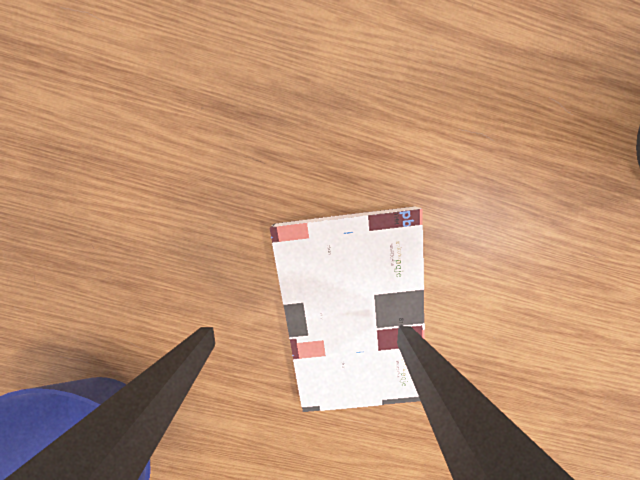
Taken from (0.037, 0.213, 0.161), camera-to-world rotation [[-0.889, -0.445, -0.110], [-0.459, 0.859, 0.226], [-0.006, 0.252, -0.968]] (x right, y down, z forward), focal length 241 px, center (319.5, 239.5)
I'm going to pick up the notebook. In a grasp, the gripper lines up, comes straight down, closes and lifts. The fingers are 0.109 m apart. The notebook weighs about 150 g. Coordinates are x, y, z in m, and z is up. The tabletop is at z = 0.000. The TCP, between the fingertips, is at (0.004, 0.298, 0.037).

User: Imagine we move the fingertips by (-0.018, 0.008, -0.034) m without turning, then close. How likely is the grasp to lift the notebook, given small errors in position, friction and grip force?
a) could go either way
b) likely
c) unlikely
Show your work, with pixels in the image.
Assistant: Open fingertips: (252, 323) and (398, 323)
Their height above the table: 0.003 m
Way in: a finger hits the notebook at (410, 324).
Answer: c

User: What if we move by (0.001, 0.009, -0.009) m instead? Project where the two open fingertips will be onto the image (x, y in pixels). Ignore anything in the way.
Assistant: (213, 336) and (384, 336)

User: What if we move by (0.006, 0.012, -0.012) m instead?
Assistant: (207, 334) and (374, 333)
